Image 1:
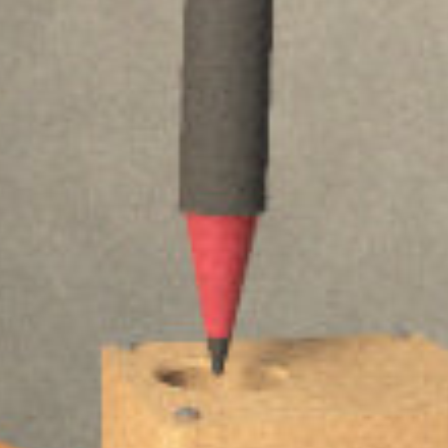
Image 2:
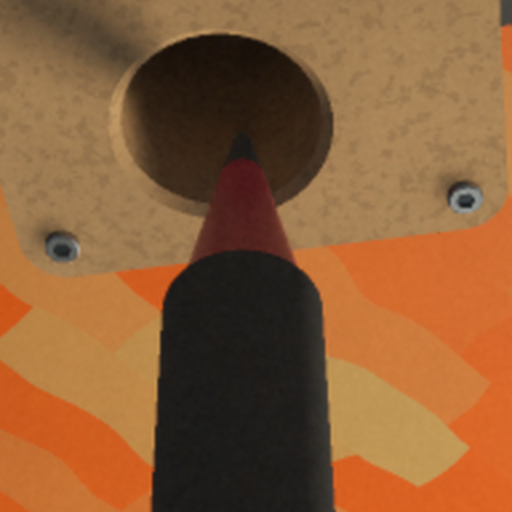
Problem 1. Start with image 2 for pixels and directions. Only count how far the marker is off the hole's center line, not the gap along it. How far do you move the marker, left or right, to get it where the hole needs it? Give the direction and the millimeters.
3 mm left

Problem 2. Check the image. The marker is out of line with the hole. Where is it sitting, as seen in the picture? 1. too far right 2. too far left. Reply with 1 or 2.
1

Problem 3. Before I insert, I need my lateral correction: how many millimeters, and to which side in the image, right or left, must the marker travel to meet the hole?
3 mm, left

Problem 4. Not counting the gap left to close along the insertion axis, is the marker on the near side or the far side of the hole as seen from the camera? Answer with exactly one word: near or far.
far
